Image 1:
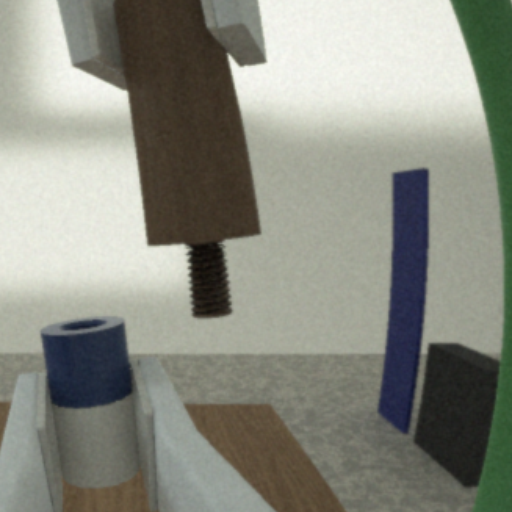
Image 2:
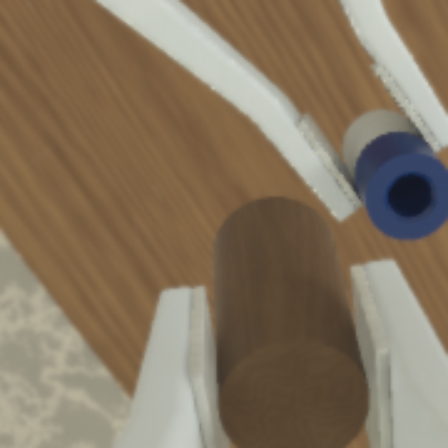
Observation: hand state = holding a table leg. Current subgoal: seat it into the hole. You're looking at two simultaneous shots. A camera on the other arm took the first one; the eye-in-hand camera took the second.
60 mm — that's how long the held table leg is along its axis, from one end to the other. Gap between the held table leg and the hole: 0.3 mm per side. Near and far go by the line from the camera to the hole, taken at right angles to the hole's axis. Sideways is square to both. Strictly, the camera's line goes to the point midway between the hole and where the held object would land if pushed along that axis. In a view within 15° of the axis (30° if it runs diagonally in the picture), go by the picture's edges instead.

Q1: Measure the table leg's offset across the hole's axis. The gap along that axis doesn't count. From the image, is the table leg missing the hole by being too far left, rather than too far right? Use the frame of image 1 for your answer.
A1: No

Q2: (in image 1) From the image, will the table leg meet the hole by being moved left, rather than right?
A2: Yes

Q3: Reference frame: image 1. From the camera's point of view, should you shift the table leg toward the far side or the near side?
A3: The far side

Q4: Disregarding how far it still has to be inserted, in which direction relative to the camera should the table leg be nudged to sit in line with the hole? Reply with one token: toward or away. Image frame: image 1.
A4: away
